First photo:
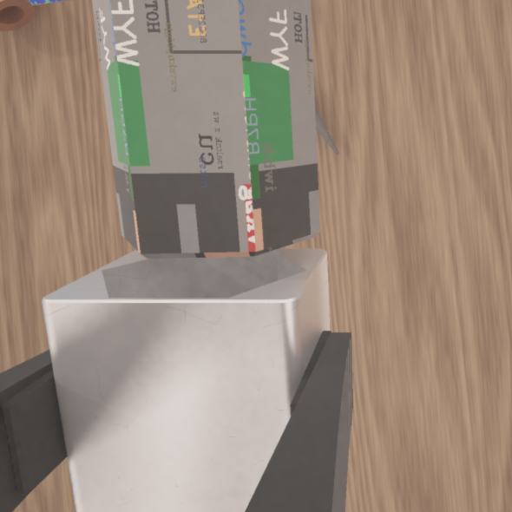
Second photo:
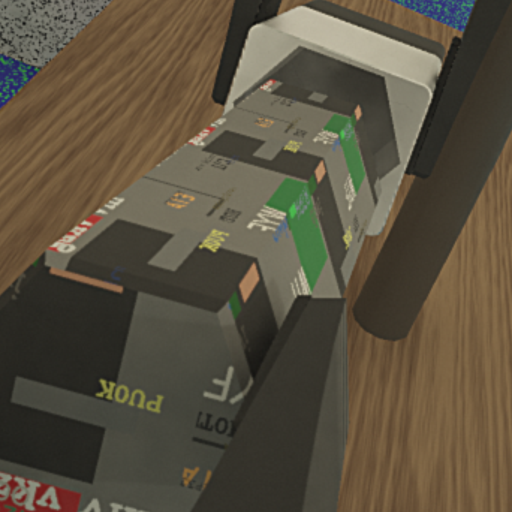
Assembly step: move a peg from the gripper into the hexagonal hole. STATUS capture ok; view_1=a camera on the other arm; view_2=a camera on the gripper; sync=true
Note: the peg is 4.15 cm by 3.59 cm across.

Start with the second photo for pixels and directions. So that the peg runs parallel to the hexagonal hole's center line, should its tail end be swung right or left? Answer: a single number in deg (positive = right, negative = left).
0

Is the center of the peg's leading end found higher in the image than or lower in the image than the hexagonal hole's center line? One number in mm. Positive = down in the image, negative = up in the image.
+7

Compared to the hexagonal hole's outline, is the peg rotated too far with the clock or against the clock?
against

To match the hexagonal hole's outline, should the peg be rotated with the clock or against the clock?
with

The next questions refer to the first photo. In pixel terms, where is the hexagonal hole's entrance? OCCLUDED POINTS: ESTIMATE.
(204, 270)

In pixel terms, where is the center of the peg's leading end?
(222, 238)

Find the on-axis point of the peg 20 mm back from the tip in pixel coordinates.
(214, 143)

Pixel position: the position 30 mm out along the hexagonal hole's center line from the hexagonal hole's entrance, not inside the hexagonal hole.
(190, 118)

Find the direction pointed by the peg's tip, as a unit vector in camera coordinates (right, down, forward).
[0.00, 0.97, 0.24]

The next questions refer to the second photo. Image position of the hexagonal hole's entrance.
(317, 132)

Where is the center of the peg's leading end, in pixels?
(296, 164)

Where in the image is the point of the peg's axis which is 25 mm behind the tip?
(275, 192)

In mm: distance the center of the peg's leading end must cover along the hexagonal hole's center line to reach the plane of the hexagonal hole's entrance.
5 mm

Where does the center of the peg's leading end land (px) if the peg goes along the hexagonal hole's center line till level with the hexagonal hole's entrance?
(299, 160)

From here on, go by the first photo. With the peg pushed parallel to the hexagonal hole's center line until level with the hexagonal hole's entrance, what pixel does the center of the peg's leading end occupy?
(224, 260)
